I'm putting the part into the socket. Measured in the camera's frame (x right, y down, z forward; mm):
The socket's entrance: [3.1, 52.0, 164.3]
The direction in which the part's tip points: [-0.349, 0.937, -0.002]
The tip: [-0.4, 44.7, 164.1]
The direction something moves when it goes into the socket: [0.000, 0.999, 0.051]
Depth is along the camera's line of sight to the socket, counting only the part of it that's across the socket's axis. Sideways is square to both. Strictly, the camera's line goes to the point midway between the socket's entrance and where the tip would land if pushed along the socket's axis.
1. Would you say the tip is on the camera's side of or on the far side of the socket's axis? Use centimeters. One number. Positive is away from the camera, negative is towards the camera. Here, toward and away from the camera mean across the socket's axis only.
0.01
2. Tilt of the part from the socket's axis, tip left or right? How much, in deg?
Left, 20 degrees
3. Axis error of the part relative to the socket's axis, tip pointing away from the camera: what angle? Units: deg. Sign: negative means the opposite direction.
-3
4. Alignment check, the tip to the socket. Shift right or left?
Right
